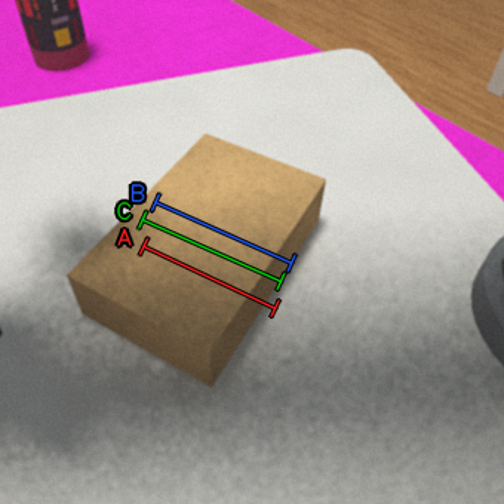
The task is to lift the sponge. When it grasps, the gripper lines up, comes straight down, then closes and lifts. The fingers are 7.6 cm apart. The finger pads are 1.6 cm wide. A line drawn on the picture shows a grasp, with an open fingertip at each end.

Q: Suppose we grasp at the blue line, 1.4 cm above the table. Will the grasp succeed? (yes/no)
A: yes
